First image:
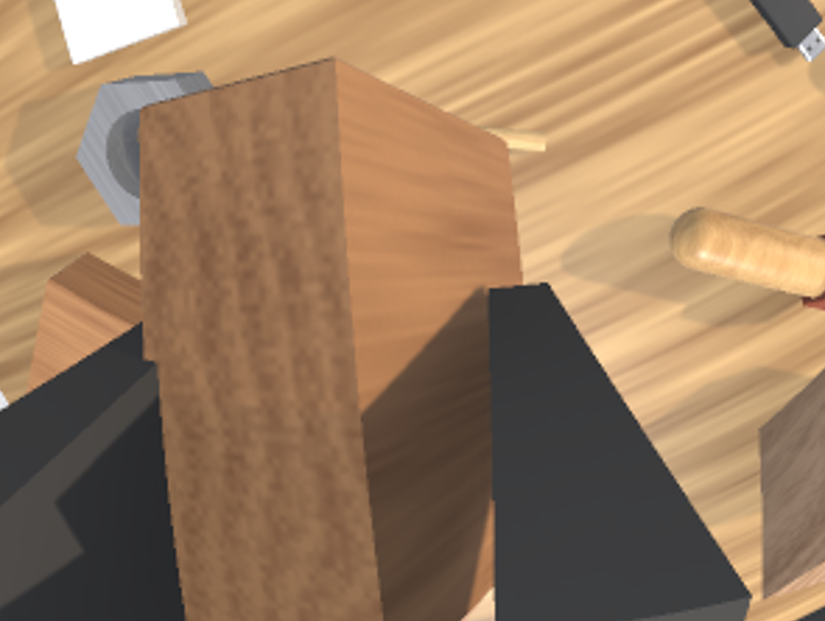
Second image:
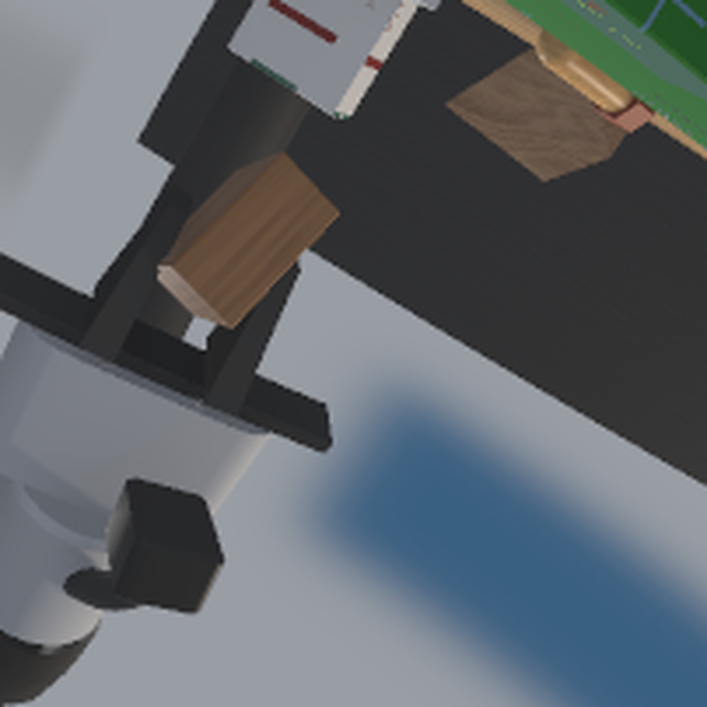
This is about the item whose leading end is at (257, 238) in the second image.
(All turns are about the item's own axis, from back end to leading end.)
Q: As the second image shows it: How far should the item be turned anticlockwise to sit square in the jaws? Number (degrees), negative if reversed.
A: 19

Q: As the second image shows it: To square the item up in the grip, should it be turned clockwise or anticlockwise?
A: anticlockwise

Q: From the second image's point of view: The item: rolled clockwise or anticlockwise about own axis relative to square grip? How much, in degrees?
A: 19° clockwise

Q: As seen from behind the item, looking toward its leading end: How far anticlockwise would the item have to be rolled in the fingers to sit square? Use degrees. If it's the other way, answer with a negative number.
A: -19
